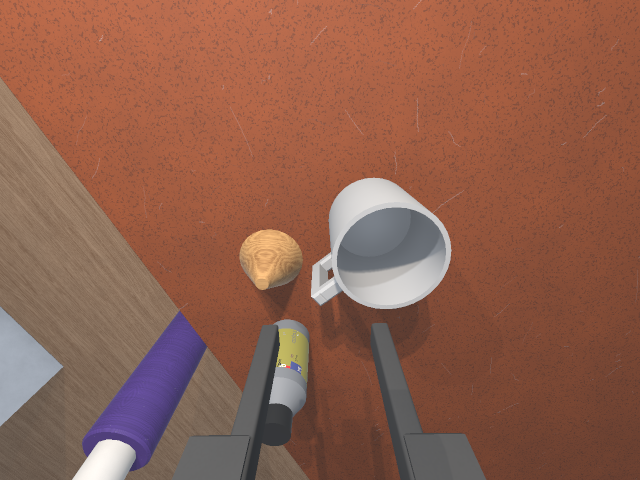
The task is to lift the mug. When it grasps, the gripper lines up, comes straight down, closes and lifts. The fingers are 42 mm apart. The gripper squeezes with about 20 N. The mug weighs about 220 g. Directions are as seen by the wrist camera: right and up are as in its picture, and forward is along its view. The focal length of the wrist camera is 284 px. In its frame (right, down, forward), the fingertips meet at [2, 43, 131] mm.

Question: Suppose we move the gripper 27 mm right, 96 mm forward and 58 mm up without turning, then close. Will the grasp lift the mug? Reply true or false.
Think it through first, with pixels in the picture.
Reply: Open fingertips: [329, 221] and [382, 220]
Their height above the table: 47 mm
Way in: clear.
The fingers overlap it by 40 mm from their tips.
Width at the pads: 9 mm
Once gripped, the pads press on it head-on.
Weight: about 220 g
Center of mass: [372, 237], 36 mm horizontally from the middle of where it's gripped
The pads can hold that.
Answer: true
